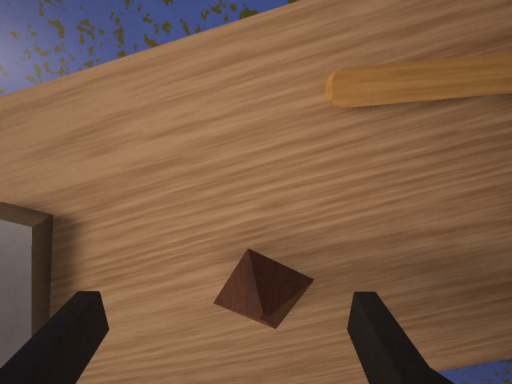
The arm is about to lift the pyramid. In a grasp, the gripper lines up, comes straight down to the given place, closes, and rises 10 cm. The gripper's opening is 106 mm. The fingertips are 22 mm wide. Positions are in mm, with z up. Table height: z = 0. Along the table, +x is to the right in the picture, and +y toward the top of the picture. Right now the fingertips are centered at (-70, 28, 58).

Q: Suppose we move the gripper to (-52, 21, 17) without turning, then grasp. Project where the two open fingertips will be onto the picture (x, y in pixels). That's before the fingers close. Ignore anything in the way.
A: (176, 265) and (355, 265)

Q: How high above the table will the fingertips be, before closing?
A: 17 mm

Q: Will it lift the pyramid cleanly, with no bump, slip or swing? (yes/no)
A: no
